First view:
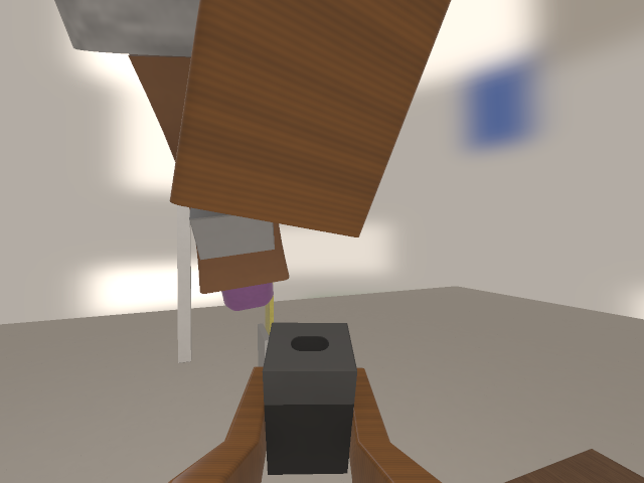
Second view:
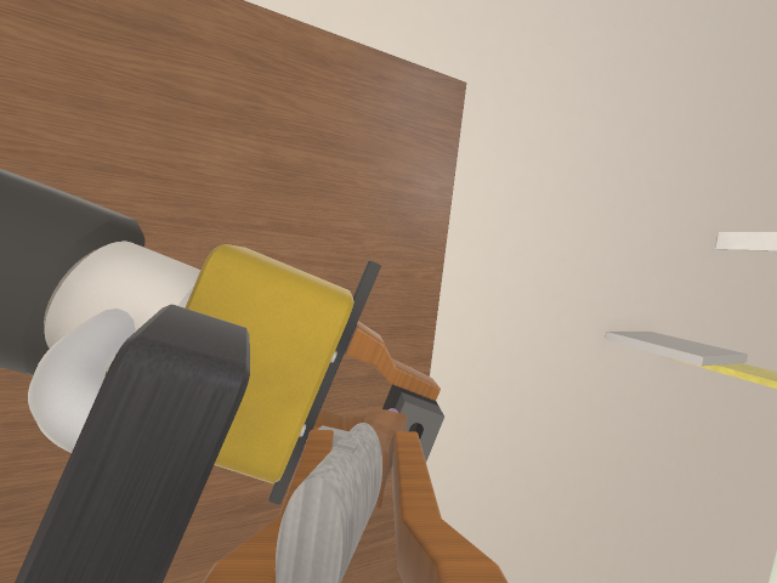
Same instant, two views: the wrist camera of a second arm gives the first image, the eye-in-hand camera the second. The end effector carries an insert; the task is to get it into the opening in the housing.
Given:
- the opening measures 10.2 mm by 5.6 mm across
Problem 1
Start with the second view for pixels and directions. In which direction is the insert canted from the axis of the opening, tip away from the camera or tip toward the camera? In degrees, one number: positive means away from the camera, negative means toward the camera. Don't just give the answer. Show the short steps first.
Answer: Tip at (392, 420)
50 mm back along its center line: (342, 499)
If it were straight, that would be at (412, 529)
The difference has a component of 39.4 px toward the camera
At about 4.8 px/mm, that's 39.4 / 4.8 = 8.2 mm
Its rear end leans asin(8.2 / 50) = 9° that way, so its tip points away from the camera
So: 9
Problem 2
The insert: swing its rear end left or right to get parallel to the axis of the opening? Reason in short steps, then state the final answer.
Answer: Tip at (392, 420)
50 mm back along its center line: (342, 499)
If it were straight, that would be at (412, 529)
The difference has a component of 62.0 px left
At about 4.98 px/mm, that's 62.0 / 4.98 = 12.4 mm
Its rear end leans asin(12.4 / 50) = 14° that way, so its tip points right
So: right
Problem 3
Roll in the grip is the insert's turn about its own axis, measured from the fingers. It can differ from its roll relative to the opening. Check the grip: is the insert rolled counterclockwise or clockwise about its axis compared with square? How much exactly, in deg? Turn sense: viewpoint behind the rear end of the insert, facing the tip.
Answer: clockwise, 5°
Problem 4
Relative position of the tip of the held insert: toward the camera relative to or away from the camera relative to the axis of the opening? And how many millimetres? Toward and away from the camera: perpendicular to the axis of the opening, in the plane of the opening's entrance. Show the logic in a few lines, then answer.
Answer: The second view: tip at (392, 420), opening at (414, 434)
The first view: tip at (249, 300), opening at (309, 343)
Let g be the gap along the axis, d the offset away from the second view's camera, and s the offset to the right in the second view
s ≈ -6.9 mm
In the second view it looks -6.5 mm out along the axis: 0.46 g + 0.89 d + 0.04 s = -6.5
In the first view it looks 7.3 mm out along the axis: 0.76 g + 0.39 d + 0.52 s = 7.3
Solving: g = 24.4 mm, d = -19.6 mm
So: toward, 19.6 mm
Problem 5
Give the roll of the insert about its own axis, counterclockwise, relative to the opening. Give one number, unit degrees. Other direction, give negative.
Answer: 15
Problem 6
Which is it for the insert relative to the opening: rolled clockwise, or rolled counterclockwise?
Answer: counterclockwise
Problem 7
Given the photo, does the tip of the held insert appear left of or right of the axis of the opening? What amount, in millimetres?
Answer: left, 6.9 mm
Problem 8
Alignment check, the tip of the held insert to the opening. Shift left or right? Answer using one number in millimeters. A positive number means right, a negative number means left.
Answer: 6.9
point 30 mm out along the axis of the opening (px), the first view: (312, 241)
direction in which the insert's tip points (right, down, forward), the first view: [-0.05, 0.80, 0.60]
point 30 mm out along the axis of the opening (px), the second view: (427, 477)
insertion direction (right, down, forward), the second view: [-0.05, -0.04, 1.00]
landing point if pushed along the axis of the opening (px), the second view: (387, 395)
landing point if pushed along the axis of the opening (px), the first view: (255, 397)
